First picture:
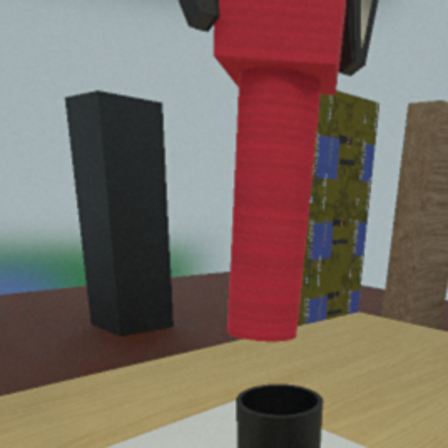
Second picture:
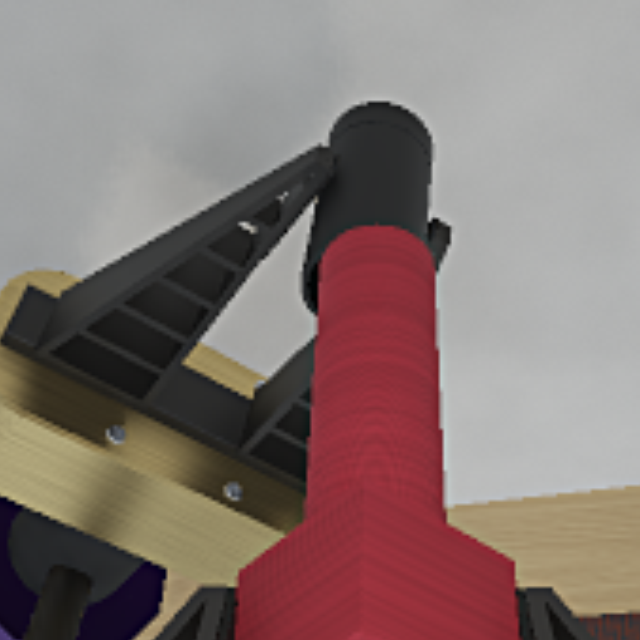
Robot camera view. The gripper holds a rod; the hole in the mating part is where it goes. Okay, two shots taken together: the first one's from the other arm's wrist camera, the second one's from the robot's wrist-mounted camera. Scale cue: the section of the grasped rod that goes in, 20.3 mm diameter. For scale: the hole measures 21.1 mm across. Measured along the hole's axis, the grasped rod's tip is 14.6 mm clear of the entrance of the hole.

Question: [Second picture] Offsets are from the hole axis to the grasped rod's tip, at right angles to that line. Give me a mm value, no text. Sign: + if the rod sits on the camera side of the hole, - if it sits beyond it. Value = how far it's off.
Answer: 16.2
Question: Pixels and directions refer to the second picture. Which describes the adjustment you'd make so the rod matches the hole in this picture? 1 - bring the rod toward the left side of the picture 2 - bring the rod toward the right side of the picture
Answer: 1
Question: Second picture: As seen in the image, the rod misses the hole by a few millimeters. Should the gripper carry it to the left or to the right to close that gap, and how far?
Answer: To the left, 2.6 mm
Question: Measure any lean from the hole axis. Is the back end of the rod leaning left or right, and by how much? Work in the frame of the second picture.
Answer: Right, 4.2°
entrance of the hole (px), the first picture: (279, 399)
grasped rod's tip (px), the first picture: (262, 332)
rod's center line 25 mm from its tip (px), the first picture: (268, 243)
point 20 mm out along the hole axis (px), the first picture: (280, 328)
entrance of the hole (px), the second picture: (361, 289)
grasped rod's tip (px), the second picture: (377, 272)
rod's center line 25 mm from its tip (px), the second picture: (376, 370)
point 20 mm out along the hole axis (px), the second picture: (351, 358)
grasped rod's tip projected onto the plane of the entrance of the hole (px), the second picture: (383, 223)
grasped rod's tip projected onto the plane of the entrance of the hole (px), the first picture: (262, 379)
